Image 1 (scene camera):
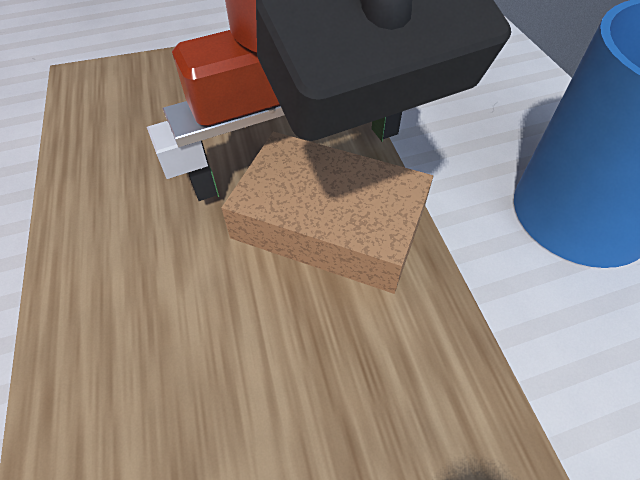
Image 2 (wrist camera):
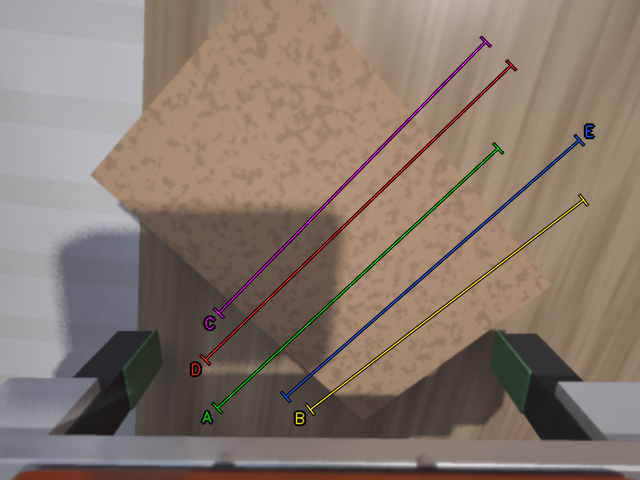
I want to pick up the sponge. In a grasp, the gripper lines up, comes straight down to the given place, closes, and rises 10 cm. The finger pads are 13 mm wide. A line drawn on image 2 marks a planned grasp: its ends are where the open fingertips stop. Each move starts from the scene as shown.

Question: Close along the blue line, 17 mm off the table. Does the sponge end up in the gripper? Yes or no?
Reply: Yes

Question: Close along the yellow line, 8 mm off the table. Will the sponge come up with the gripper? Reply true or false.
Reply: true
